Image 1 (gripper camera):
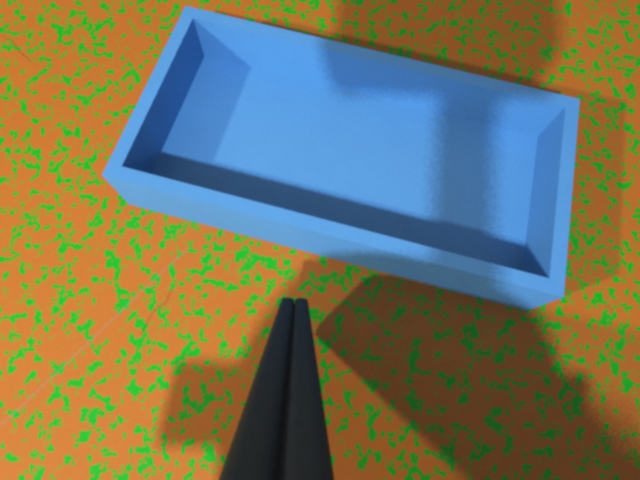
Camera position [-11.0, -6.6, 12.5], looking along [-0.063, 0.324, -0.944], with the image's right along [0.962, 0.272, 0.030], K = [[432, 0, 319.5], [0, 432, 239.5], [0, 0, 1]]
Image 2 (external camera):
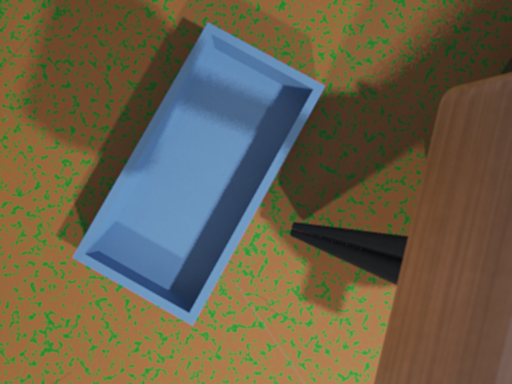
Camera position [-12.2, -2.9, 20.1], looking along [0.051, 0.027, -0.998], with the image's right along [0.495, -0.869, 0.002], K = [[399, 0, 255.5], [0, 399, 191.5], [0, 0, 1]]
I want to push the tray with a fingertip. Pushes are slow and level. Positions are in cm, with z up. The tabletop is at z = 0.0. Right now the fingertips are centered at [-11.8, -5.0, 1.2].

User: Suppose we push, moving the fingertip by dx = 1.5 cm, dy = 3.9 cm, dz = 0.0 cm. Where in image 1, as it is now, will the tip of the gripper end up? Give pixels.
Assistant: [383, 202]

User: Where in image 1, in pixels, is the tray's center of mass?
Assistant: [349, 158]

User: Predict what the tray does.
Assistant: It slides, and turns counterclockwise by about 15° (seen from above).

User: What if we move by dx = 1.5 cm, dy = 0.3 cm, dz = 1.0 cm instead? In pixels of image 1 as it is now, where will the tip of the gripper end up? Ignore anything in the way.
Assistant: [357, 316]

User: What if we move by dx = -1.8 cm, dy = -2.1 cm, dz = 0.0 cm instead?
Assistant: [202, 379]
